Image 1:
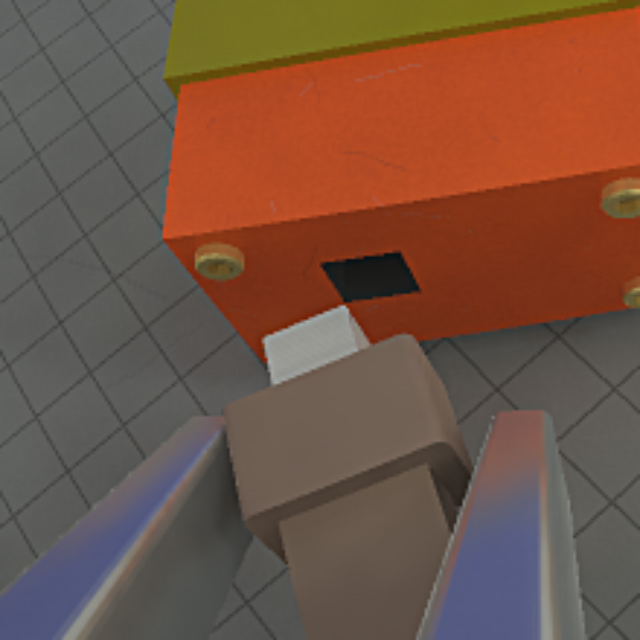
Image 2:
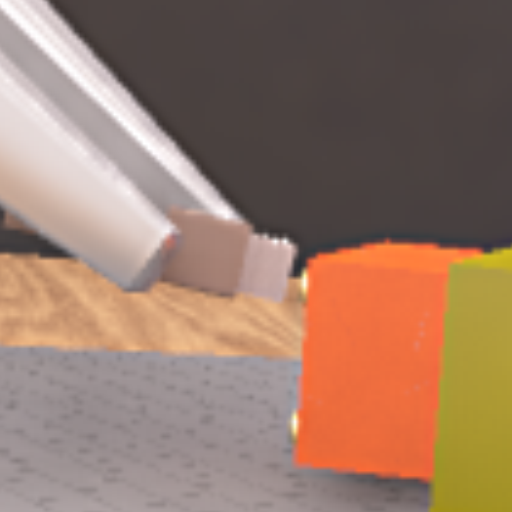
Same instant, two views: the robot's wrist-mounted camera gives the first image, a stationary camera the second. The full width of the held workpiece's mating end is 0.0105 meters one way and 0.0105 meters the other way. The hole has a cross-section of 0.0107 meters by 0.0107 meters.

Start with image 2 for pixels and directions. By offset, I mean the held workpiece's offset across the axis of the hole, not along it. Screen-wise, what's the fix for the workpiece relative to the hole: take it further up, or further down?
Take it further down on the screen.
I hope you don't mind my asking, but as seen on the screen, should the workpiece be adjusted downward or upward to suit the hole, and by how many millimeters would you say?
Downward, 9.8 mm
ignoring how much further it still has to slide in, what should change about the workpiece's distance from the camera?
make it closer
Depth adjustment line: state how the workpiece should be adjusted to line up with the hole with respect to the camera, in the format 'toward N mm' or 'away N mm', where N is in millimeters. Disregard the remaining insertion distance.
toward 2.9 mm
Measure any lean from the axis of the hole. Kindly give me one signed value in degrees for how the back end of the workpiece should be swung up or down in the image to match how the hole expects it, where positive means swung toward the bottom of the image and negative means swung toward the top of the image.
+8°
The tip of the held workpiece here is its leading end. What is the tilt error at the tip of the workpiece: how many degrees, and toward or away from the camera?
15° away from the camera
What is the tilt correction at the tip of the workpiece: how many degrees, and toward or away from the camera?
15° toward the camera
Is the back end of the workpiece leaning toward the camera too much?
Yes
